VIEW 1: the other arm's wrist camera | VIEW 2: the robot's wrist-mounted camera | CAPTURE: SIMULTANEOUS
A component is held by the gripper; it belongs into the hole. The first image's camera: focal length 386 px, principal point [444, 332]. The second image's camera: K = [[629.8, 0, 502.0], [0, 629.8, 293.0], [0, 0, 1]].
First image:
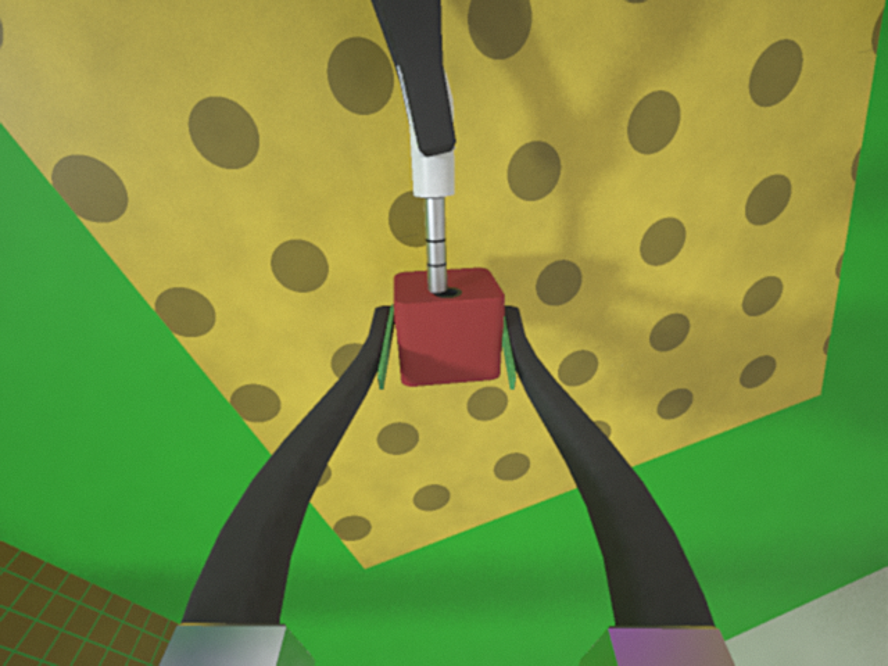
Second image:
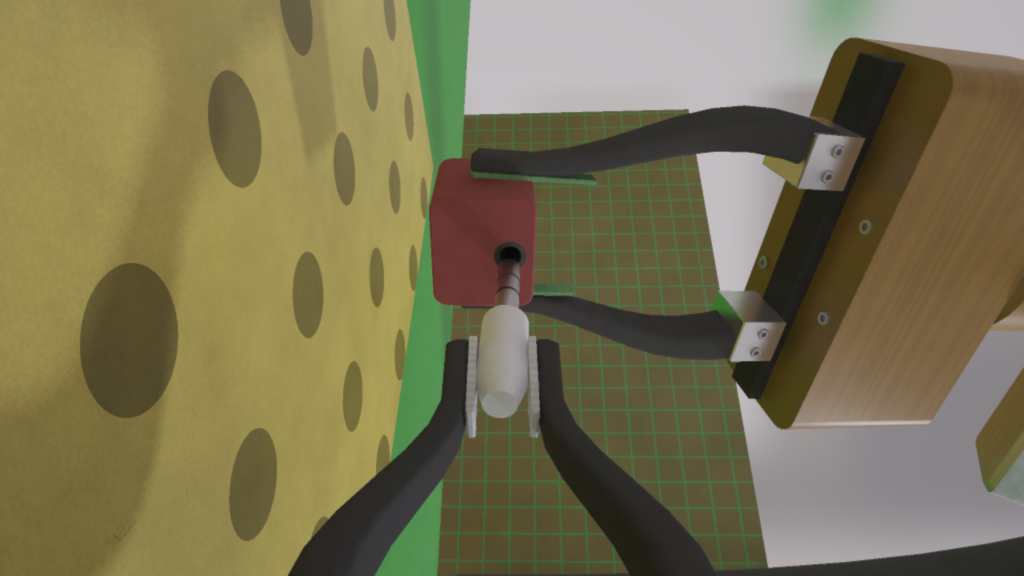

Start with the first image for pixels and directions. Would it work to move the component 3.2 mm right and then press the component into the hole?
No. Swing the component's back end 2 deg closer to the camera, pivoting on its tip. Then make that move, and slide it straight in.
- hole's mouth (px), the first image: [447, 292]
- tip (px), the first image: [437, 291]
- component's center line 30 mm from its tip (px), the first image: [434, 194]
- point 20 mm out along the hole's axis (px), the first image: [446, 231]
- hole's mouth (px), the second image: [510, 256]
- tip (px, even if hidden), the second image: [509, 266]
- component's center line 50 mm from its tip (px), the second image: [501, 374]
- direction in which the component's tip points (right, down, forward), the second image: [0.04, -0.53, 0.85]
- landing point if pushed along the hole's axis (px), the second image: [509, 265]
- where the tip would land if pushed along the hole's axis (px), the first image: [437, 292]

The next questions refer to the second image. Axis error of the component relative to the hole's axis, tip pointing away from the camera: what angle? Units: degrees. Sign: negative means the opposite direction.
0
